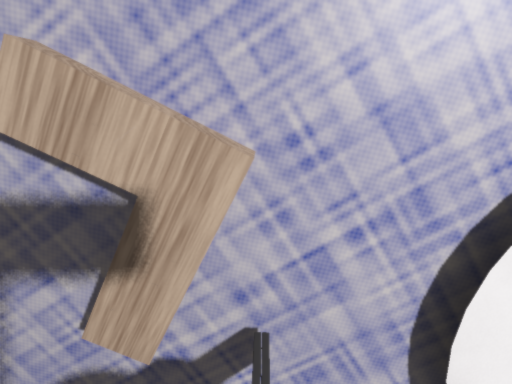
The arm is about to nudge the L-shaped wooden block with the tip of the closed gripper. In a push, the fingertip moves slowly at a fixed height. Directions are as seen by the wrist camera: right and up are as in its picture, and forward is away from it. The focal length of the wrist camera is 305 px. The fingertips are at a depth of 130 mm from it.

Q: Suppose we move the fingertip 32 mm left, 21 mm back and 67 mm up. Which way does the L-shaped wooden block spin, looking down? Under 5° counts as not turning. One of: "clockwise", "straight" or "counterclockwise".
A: counterclockwise
